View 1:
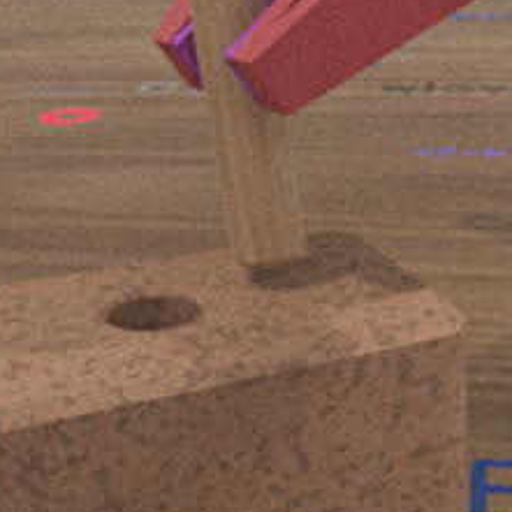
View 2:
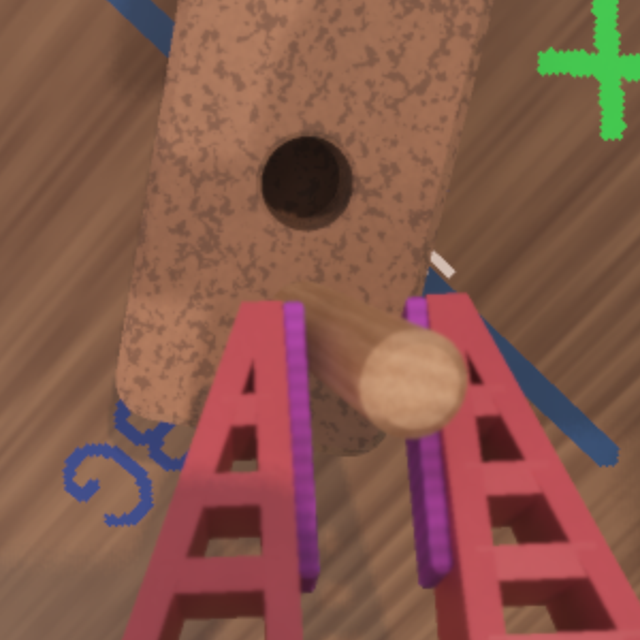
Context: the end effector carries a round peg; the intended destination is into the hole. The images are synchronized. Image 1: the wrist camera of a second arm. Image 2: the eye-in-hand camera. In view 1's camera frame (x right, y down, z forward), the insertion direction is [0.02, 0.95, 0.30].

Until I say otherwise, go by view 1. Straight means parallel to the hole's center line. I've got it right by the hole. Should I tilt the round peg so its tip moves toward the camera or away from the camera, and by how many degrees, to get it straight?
Tip away from the camera, 7°
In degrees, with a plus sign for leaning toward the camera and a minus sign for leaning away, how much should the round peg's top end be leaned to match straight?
+7°
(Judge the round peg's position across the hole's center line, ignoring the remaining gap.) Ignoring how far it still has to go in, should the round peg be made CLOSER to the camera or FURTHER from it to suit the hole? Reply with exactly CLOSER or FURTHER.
CLOSER
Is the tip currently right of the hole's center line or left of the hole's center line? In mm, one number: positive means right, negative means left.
12.8
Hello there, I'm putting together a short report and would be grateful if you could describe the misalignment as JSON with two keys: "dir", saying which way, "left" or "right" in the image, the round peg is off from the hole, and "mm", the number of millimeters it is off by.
{"dir": "right", "mm": 12.8}
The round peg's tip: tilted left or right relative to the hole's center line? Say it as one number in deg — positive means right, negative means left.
6
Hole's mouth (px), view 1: (154, 309)
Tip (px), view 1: (270, 260)
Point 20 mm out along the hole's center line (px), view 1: (141, 125)
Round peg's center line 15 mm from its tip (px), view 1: (249, 128)
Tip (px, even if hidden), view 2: (301, 317)
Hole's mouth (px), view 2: (307, 184)
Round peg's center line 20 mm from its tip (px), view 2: (345, 343)
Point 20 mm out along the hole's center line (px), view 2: (318, 194)
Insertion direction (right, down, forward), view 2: [0.00, -0.28, 0.96]
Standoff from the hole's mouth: 2.2 mm
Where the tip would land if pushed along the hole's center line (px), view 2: (300, 314)
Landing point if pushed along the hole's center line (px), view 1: (271, 279)
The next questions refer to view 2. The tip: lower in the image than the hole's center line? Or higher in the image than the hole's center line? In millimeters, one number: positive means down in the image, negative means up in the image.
14.2
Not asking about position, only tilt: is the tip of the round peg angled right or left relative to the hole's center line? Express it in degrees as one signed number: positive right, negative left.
-9
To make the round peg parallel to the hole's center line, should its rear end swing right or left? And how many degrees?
Left, 9°
